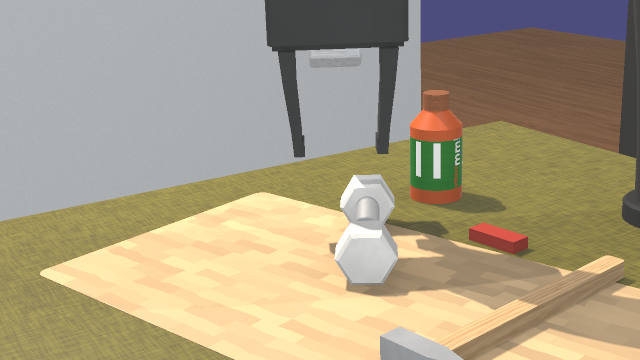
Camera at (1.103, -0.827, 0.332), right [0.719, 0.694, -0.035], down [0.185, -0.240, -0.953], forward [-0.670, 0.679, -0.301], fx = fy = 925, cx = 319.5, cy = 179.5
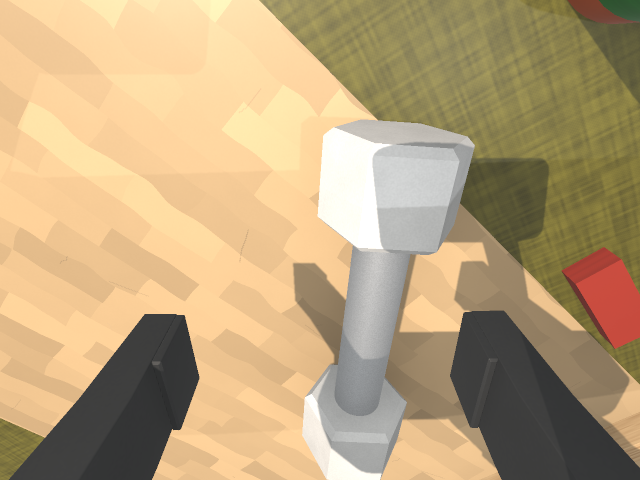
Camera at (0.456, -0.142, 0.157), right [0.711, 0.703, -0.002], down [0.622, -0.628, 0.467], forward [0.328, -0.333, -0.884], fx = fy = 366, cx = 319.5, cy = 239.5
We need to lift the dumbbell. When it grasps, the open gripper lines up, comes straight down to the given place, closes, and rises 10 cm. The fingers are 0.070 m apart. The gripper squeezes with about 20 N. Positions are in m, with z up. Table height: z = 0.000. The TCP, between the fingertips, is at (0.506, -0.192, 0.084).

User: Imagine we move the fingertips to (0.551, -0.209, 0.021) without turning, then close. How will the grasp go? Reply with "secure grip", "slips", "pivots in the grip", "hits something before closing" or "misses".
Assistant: secure grip

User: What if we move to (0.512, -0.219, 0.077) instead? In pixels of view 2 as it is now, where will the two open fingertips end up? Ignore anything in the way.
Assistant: (164, 387) and (386, 385)

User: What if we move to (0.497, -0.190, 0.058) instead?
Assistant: (198, 269) and (417, 267)

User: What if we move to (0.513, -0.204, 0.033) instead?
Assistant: (228, 280) and (399, 278)

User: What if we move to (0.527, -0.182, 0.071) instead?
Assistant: (281, 335) and (507, 333)
